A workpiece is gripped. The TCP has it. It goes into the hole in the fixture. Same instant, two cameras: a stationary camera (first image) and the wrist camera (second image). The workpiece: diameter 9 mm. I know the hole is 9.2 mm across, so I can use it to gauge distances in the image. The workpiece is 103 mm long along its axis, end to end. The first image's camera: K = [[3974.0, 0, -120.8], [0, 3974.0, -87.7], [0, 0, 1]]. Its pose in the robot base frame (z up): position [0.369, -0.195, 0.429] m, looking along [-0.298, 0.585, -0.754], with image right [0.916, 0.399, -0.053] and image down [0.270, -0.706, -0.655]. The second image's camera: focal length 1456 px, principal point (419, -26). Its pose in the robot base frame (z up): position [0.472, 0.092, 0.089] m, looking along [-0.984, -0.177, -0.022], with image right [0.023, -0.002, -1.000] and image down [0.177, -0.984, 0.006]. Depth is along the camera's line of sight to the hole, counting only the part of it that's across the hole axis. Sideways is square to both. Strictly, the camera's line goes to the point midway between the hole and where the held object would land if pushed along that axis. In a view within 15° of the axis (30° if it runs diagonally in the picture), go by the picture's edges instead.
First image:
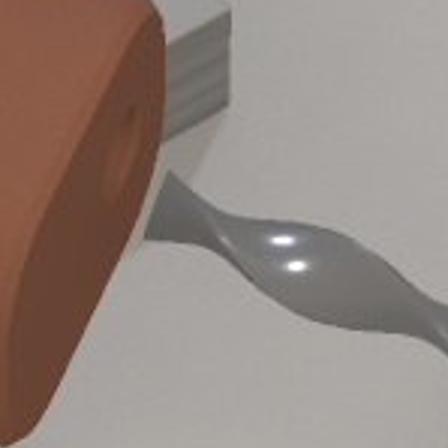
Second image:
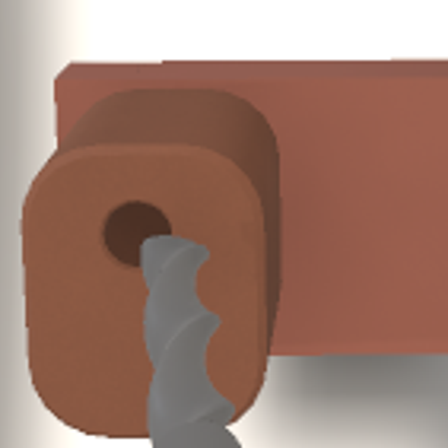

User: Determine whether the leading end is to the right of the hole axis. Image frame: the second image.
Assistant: yes
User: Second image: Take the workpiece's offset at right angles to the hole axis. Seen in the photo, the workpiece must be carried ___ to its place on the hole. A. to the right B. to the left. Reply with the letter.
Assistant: B
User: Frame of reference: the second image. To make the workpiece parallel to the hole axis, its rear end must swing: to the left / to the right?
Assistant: left
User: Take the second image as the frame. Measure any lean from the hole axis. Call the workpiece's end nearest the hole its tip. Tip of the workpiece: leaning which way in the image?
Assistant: Left
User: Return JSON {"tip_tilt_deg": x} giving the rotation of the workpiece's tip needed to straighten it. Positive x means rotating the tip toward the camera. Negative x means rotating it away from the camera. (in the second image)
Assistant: {"tip_tilt_deg": 4}
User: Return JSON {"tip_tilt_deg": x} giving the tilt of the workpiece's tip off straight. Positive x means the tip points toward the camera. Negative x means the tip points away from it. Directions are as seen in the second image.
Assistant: {"tip_tilt_deg": -4}
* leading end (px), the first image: (155, 205)
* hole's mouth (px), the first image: (122, 153)
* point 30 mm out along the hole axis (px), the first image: (419, 244)
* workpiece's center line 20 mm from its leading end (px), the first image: (347, 285)
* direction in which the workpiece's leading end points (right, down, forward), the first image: [-0.91, -0.38, 0.16]
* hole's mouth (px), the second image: (137, 236)
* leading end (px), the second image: (175, 251)
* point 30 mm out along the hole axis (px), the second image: (93, 328)
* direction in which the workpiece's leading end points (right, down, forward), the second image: [-0.20, -0.17, 0.97]
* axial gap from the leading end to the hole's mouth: 0.0037 m
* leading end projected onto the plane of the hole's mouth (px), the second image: (178, 241)
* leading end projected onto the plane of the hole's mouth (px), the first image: (120, 193)
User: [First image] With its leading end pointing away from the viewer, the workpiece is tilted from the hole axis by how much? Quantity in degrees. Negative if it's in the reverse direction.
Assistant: -8
